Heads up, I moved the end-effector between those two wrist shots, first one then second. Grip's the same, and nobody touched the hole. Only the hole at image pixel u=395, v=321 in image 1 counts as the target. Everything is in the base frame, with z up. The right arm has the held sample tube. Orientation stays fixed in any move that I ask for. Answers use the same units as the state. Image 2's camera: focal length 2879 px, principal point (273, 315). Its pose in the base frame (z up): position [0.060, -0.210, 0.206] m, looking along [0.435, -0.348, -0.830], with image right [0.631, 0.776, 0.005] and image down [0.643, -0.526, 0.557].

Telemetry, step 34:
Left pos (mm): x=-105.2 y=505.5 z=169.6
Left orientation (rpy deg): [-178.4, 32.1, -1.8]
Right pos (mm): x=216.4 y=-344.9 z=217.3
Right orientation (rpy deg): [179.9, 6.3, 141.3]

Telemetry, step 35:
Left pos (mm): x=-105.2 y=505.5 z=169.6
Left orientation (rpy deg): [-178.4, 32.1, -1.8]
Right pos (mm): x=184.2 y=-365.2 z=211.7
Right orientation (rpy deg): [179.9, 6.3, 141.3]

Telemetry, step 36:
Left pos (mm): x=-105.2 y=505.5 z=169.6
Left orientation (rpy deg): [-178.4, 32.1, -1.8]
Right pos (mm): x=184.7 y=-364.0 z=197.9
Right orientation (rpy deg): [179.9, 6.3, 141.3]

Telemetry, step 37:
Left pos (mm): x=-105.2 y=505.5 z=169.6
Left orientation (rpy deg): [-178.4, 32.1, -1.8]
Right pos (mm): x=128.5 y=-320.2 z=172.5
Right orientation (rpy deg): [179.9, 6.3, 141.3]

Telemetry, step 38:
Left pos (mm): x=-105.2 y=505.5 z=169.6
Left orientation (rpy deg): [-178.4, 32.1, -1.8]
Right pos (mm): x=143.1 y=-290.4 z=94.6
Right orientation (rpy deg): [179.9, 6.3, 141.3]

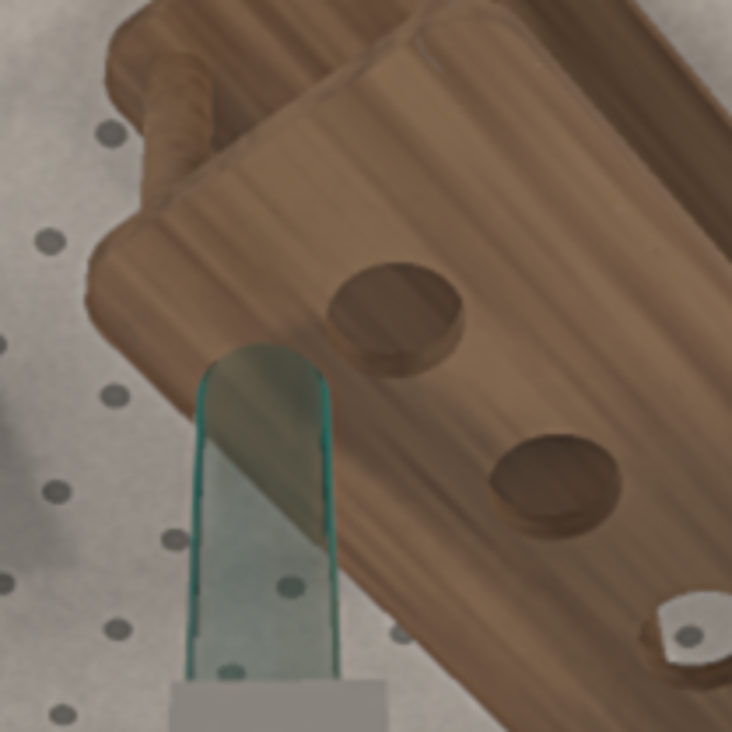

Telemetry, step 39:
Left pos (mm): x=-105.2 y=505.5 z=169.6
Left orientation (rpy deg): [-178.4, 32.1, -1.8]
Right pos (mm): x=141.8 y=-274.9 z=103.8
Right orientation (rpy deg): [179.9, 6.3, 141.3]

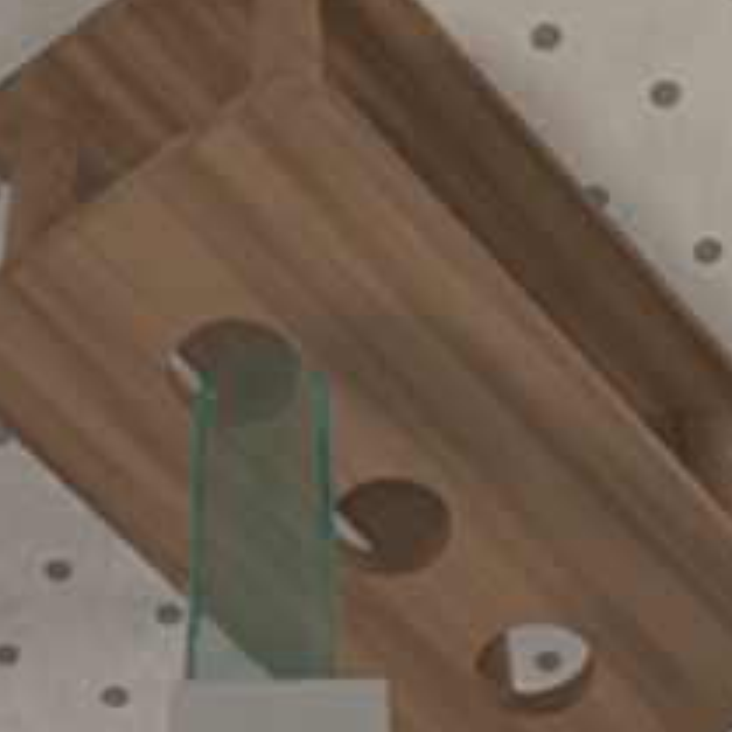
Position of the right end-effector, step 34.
x=216.4 y=-344.9 z=217.3
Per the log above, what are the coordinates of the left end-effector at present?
x=-105.2 y=505.5 z=169.6
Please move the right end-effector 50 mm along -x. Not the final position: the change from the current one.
x=-50.0 y=0.0 z=0.0
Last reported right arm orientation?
[179.9, 6.3, 141.3]
